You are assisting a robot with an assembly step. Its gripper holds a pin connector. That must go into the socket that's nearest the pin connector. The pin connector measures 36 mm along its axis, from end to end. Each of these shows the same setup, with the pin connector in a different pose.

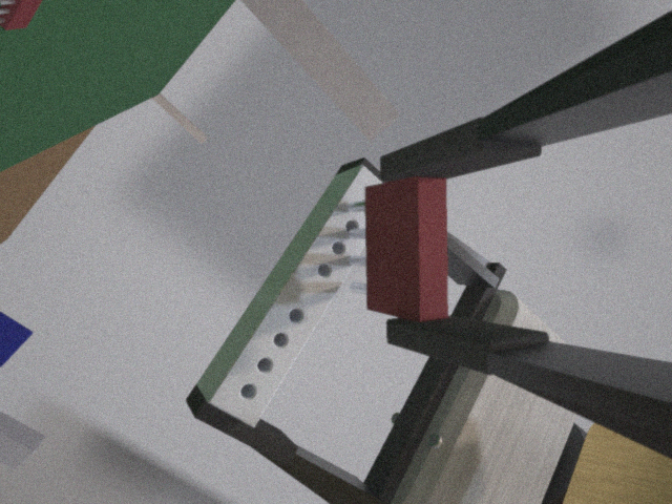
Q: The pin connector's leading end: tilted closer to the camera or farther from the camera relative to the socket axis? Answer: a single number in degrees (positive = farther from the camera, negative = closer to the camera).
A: -3
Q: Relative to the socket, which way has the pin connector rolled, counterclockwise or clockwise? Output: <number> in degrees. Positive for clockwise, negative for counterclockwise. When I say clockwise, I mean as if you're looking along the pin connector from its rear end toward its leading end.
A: -37
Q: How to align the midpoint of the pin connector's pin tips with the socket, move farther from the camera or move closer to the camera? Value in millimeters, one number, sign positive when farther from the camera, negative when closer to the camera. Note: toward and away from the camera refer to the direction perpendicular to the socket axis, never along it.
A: -2.0
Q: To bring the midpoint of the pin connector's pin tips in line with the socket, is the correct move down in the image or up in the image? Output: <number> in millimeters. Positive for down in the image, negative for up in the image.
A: -3.2
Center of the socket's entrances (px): [345, 237]

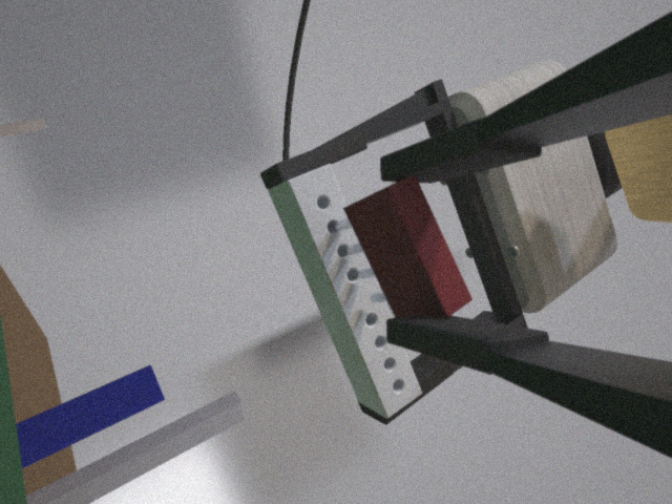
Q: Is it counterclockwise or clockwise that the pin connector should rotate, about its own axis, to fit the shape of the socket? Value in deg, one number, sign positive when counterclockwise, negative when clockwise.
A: -1
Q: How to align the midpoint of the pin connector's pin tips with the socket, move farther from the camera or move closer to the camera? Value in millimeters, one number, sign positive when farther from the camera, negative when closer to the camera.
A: -4.6
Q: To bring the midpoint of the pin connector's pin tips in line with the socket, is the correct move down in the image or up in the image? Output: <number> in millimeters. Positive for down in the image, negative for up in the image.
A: -7.0
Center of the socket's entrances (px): [338, 239]
